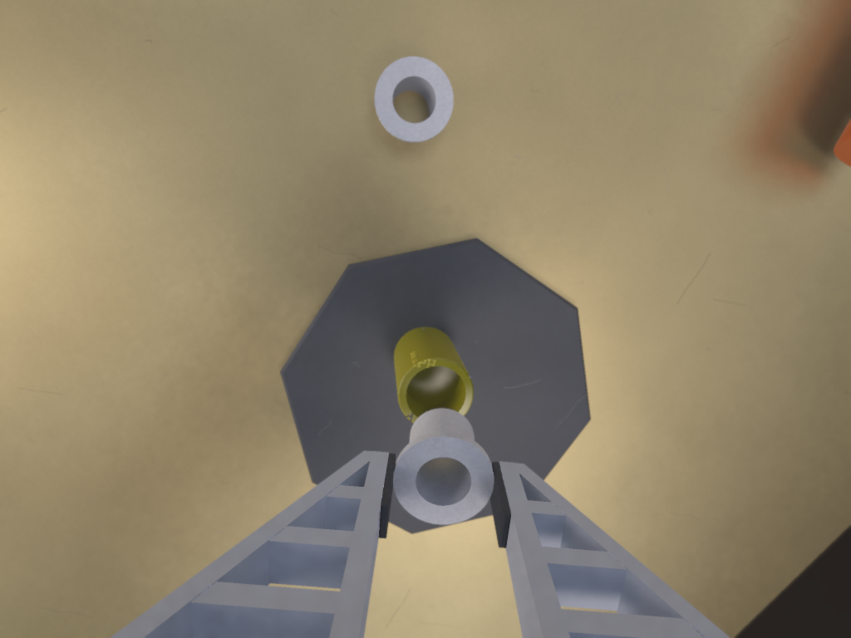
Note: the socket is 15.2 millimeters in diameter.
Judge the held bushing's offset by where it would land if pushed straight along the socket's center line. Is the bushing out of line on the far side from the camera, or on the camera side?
On the far side from the camera, 5 mm.
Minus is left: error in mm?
-1 mm
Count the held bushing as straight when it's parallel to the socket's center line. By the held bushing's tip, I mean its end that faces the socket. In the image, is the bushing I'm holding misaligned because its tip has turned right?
Yes
